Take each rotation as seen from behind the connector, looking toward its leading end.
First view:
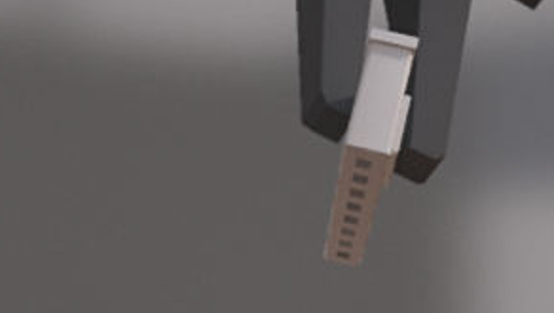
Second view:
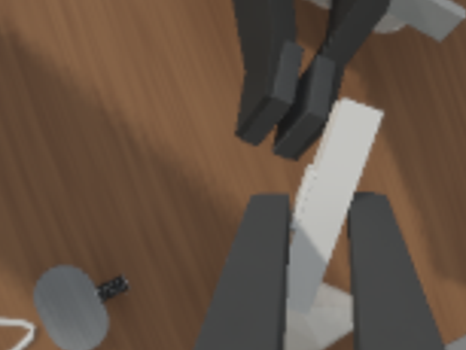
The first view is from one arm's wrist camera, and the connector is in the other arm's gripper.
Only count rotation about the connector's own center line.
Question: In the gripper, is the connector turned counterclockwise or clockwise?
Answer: clockwise

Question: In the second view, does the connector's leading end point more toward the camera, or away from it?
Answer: away

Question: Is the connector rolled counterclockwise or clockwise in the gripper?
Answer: clockwise
